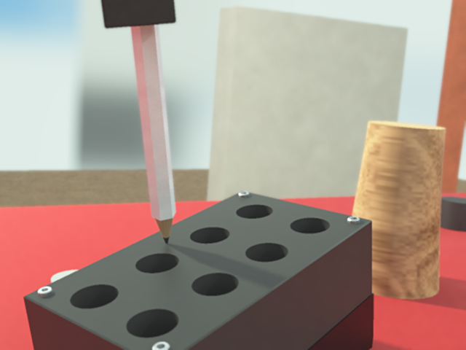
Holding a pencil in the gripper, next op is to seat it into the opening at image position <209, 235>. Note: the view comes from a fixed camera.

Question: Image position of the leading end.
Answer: [166, 243]

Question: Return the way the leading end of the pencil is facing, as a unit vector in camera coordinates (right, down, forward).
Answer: [0.04, 0.90, 0.44]

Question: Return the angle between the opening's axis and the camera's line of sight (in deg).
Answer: 66 degrees

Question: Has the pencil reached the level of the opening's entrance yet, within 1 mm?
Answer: Yes

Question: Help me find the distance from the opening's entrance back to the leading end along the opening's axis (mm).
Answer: 0 mm

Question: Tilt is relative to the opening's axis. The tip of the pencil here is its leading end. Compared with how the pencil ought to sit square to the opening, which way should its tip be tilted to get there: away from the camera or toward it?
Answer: Toward it

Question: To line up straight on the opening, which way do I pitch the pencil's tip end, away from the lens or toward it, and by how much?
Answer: Toward the lens, 8°

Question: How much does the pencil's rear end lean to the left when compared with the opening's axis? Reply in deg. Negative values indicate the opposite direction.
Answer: -1
